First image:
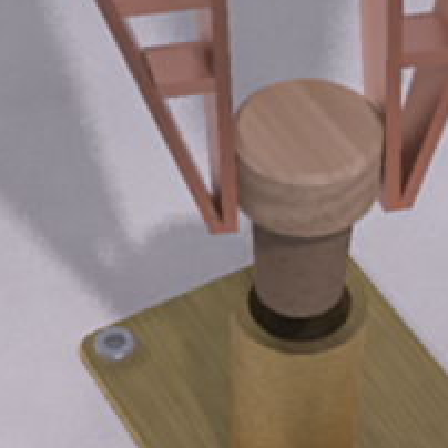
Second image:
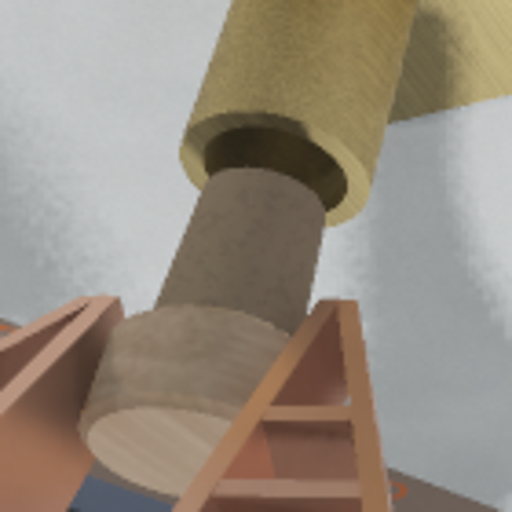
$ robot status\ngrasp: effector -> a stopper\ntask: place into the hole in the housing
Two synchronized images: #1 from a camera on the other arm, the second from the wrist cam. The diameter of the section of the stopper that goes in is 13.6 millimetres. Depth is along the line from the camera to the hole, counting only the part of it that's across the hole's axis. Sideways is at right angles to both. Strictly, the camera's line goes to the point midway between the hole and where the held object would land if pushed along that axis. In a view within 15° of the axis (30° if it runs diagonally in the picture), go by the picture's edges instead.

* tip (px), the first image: (299, 283)
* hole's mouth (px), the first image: (299, 301)
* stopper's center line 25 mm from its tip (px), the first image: (306, 152)
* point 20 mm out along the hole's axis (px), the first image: (304, 202)
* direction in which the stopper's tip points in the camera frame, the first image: [0.03, 0.61, 0.79]
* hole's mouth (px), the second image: (276, 173)
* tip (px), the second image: (264, 206)
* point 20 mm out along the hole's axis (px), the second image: (229, 329)
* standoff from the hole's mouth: 0.0043 m
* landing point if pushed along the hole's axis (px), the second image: (274, 175)
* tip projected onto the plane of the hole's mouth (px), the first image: (298, 303)
